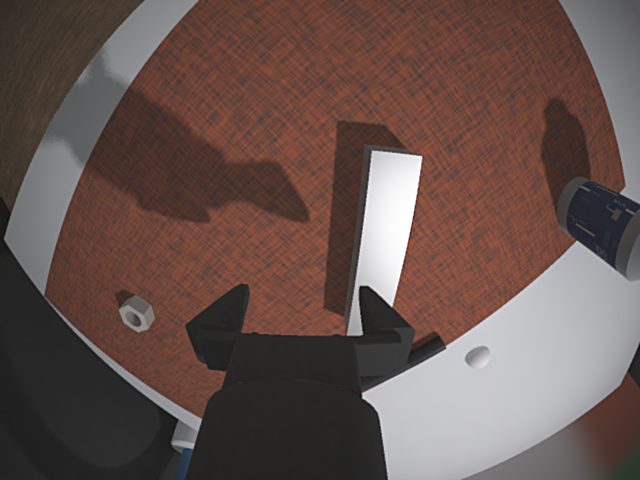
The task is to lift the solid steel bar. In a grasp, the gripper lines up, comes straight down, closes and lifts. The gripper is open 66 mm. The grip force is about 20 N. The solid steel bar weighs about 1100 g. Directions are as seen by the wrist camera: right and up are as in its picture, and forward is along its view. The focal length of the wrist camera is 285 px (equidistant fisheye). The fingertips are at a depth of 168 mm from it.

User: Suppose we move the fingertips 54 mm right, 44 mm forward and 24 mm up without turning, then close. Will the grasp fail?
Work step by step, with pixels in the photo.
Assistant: Open fingertips: [334, 247] and [419, 247]
Their height above the table: 5 mm
Way in: clear.
The fingers overlap it by 25 mm from their tips.
Width at the pads: 31 mm
Once gripped, the pads press on it head-on.
Weight: about 1100 g
Center of mass: [376, 253], 0 mm horizontally from the middle of where it's gripped
The pads can hold that.
Answer: No

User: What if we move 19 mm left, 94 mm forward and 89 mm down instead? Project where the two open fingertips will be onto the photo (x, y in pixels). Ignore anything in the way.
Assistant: [257, 359] and [324, 361]
